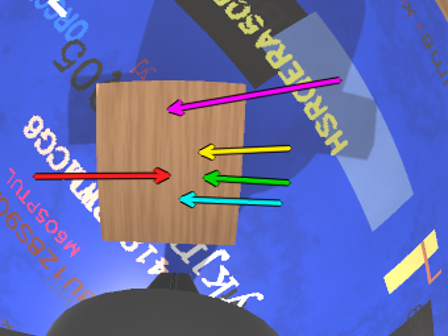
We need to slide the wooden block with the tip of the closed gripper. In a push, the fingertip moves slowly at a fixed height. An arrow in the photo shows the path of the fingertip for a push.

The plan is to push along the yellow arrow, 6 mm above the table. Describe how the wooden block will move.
It slides along with almost no turn.
